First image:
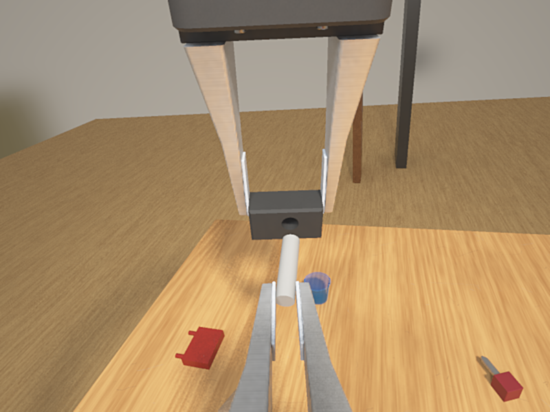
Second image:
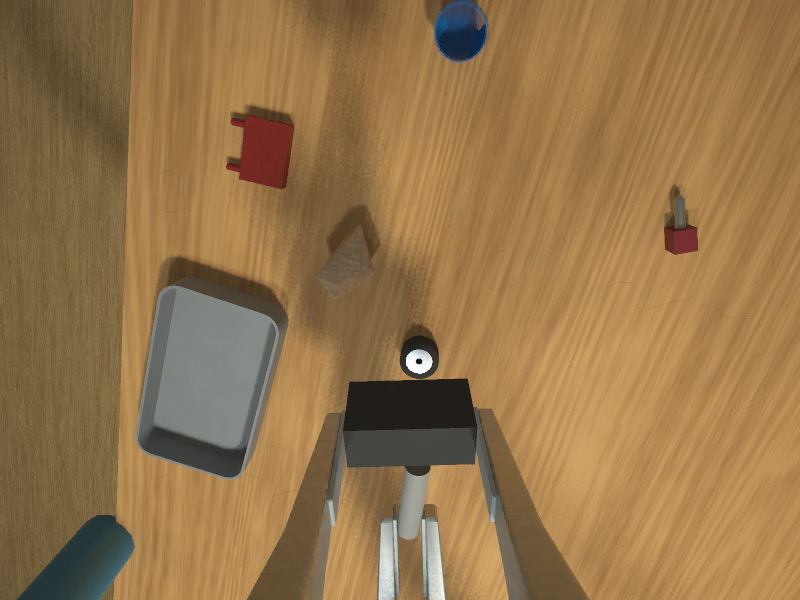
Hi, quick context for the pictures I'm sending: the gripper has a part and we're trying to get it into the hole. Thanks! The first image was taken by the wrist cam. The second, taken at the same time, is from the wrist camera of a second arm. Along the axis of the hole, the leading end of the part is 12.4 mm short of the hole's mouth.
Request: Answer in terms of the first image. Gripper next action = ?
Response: Swing the part's tail end 7° to the right, pivoting on its tip. Move the part 2 mm nearer to the camera. Then guide it straight in.
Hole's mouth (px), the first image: (290, 223)
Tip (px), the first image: (291, 240)
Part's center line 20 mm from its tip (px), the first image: (288, 267)
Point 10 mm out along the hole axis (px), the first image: (290, 235)
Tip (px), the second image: (417, 465)
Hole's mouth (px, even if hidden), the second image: (417, 445)
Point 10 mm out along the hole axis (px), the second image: (417, 464)
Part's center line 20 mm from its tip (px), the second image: (412, 498)
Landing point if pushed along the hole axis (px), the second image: (417, 442)
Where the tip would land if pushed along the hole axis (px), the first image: (290, 225)
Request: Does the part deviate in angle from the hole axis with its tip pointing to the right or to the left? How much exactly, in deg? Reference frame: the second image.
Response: 7° right
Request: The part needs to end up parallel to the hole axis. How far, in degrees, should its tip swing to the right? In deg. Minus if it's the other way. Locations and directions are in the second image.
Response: -7
